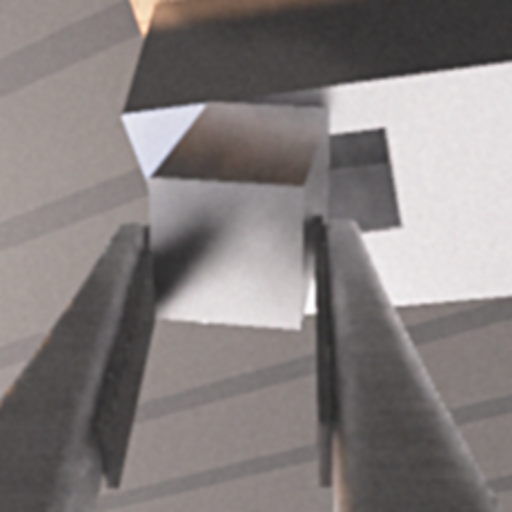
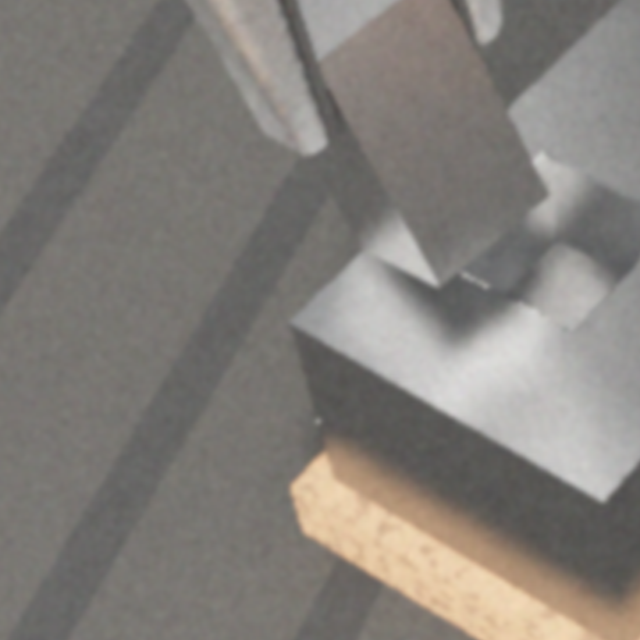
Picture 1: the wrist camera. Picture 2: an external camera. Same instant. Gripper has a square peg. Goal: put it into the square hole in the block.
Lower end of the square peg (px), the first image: (268, 163)
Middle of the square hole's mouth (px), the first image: (328, 188)
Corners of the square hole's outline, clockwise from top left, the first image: (249, 145), (384, 128), (401, 227), (277, 241)
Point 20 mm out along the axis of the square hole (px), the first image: (323, 305)
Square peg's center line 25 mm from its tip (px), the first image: (230, 244)
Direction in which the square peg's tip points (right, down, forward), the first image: [0.15, -0.35, 0.92]
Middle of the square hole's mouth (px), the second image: (557, 239)
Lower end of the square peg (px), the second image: (455, 222)
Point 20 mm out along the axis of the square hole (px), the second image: (535, 102)
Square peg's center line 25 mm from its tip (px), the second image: (346, 22)
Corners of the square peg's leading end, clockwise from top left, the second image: (360, 248), (469, 161), (550, 195), (439, 286)
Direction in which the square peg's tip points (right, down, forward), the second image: [0.35, 0.77, 0.53]
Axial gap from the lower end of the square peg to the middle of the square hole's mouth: 3 mm
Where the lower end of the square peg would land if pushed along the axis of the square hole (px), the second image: (459, 244)
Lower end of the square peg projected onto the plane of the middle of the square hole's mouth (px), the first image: (270, 146)
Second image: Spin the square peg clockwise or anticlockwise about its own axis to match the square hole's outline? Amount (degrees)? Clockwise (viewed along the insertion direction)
Anticlockwise, 10°
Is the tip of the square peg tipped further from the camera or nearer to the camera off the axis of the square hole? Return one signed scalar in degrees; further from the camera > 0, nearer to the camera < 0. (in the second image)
-16
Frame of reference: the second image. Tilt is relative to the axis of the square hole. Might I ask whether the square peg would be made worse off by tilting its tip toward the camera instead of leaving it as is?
Yes
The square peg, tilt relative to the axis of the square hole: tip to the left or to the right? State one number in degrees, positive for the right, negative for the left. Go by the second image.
15
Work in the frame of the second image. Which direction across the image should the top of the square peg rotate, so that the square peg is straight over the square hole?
Right
